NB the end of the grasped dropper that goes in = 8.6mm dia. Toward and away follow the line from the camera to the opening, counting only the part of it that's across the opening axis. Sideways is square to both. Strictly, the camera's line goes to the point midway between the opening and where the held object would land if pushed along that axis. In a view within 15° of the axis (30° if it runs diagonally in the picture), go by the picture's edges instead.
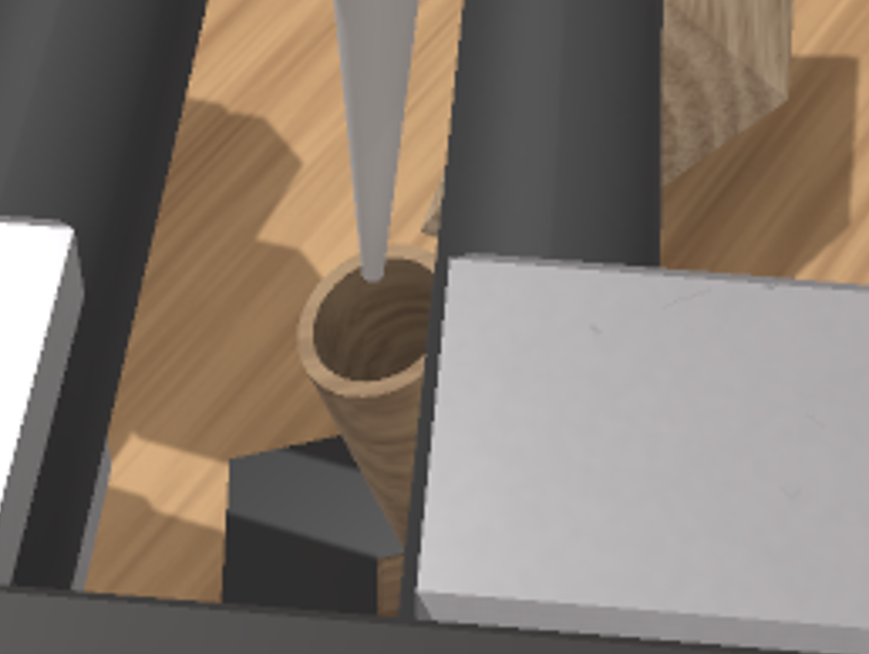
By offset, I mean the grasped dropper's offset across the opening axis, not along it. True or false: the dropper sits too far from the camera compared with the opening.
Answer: True
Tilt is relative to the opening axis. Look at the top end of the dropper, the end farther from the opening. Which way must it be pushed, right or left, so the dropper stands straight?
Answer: Left
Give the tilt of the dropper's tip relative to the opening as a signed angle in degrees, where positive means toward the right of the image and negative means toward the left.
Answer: -16.7°
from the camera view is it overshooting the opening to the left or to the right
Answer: to the right
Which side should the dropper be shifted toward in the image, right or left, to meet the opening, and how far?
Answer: Left, 1.1 mm
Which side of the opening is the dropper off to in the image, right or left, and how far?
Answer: Right, 1.1 mm
